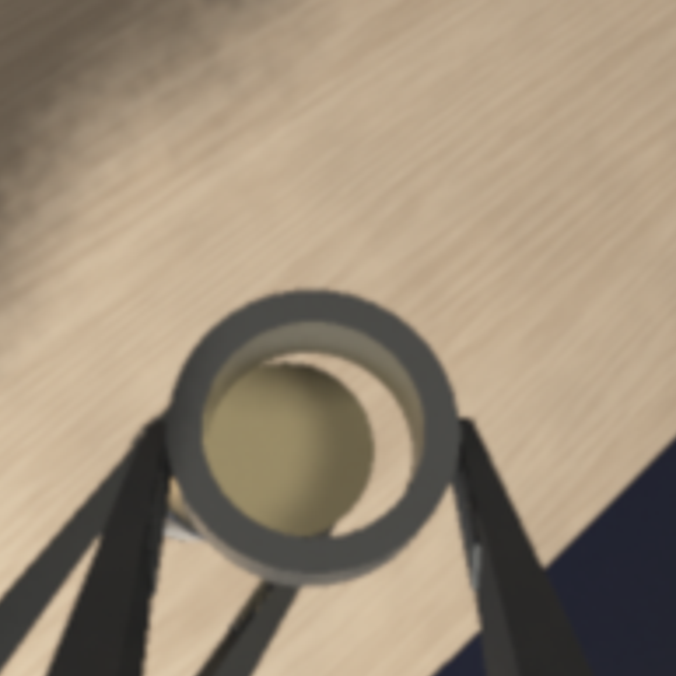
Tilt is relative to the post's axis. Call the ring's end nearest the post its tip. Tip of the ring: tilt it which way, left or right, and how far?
11° to the left
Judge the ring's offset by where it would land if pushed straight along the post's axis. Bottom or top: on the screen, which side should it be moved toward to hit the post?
top
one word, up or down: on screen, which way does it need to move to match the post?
up
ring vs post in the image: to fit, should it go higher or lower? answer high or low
high
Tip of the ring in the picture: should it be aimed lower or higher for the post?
higher
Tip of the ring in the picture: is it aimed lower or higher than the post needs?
lower
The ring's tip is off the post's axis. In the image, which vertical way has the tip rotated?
Down
